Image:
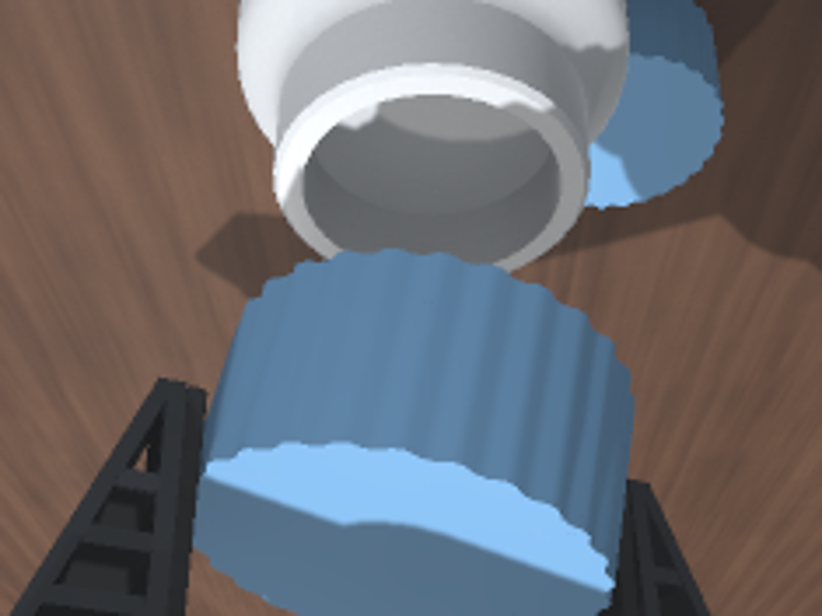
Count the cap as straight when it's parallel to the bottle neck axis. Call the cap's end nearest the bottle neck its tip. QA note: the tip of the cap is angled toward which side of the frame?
Right
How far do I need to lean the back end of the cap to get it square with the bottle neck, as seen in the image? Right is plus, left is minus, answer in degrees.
10°
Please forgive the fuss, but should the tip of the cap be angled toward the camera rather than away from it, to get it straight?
Yes
